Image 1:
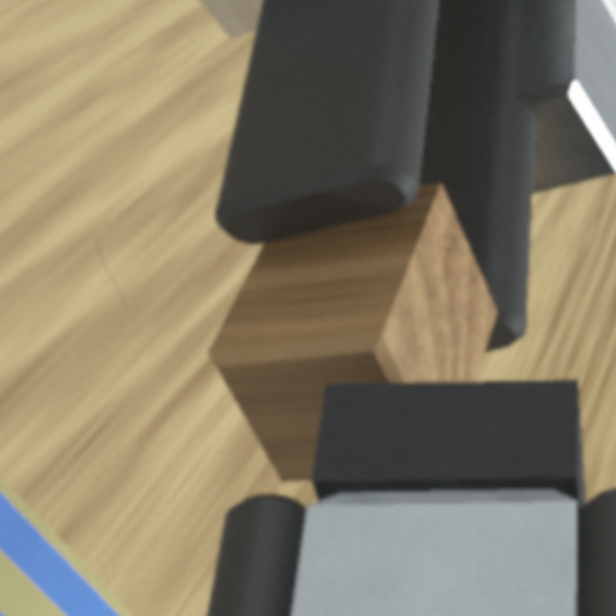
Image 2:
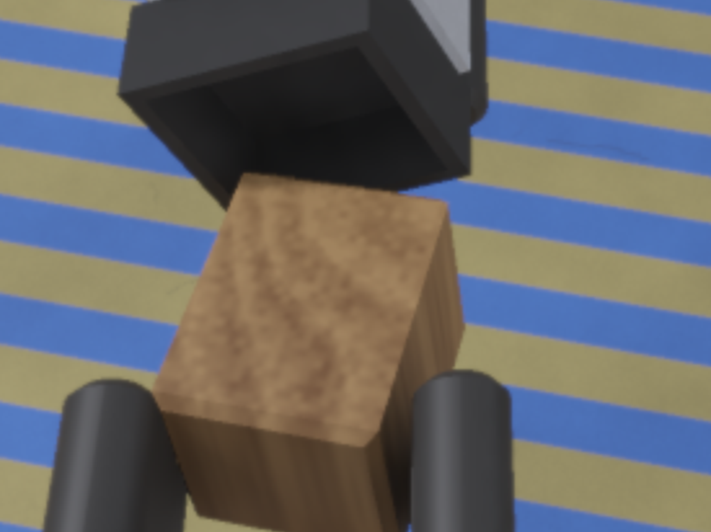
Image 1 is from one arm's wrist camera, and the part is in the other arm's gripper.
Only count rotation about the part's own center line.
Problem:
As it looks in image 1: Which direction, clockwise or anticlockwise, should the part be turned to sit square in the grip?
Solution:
anticlockwise

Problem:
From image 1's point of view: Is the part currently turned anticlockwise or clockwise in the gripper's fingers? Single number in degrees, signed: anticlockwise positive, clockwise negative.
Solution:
-3.2

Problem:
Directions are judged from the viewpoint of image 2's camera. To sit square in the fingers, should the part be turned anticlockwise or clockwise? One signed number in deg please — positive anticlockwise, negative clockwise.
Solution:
-3.2

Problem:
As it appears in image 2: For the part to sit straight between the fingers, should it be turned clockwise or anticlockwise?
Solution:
clockwise
